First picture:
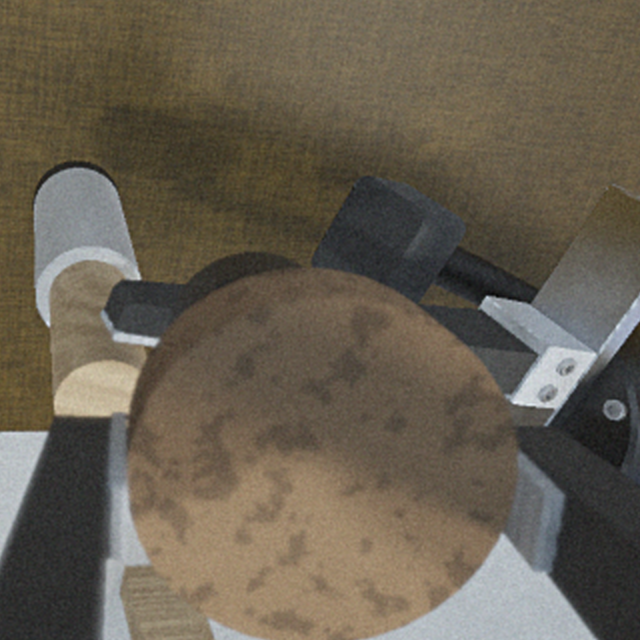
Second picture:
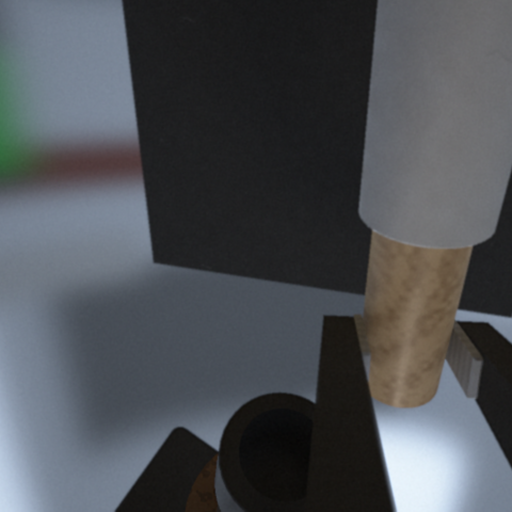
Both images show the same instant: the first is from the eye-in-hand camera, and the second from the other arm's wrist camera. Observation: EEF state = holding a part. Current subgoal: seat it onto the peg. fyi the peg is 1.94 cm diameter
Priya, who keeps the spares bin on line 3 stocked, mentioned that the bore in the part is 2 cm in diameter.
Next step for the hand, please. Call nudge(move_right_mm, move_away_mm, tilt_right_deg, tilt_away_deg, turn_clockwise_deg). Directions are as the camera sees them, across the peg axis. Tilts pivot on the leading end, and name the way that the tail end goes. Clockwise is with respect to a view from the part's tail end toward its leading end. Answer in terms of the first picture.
nudge(-28.9, 11.6, 3, 14, 0)
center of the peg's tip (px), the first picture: (105, 403)
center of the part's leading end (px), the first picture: (251, 332)
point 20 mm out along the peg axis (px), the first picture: (115, 475)
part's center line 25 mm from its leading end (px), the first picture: (276, 387)
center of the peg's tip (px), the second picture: (397, 375)
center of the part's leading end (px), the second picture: (284, 451)
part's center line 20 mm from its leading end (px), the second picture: (272, 486)
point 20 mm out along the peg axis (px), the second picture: (387, 430)
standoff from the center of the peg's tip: 7.1 mm
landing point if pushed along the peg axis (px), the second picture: (284, 429)
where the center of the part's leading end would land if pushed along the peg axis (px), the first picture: (241, 311)

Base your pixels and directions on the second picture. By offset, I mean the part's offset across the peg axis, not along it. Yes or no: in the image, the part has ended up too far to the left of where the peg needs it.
Yes

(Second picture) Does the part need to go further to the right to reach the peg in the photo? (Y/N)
Y

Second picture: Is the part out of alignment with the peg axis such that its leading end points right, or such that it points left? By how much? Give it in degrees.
11 degrees right

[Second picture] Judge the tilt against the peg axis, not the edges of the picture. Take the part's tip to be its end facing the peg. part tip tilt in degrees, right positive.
11
